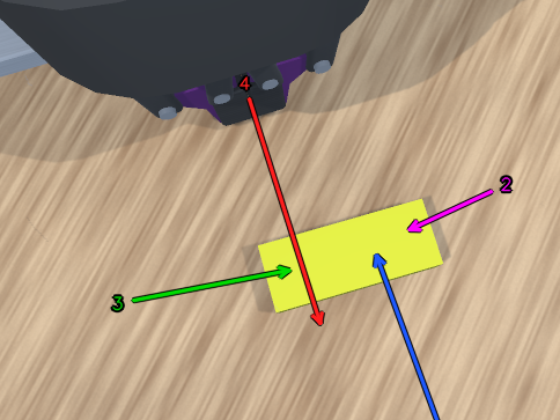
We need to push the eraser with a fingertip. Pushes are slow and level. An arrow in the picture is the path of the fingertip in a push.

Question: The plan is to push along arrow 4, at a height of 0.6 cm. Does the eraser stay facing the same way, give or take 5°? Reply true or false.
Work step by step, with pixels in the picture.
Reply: The push goes from (249, 99) to (320, 323).
In the picture, it goes mostly down.
The center of mass is at (349, 256).
The push's line passes left of the center of mass.
Pushing down, left of the center of mass, turns it counterclockwise.
Answer: false
